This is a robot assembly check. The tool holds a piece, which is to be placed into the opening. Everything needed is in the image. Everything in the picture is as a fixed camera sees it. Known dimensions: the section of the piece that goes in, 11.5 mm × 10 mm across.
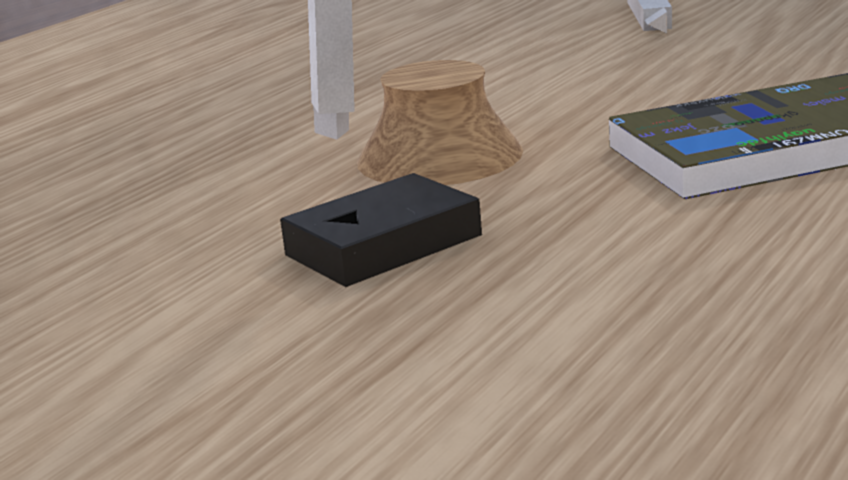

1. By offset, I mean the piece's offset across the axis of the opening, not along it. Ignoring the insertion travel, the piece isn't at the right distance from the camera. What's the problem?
It's too far from the camera.

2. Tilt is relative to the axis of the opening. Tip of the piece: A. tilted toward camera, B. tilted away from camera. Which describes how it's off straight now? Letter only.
A

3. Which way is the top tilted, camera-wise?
Away from the camera.

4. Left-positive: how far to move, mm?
-0.7 mm

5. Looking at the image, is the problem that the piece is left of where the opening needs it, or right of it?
It's left of it.

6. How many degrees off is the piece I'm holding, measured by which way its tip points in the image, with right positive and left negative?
-5°

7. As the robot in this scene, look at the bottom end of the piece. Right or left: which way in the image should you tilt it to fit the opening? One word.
right
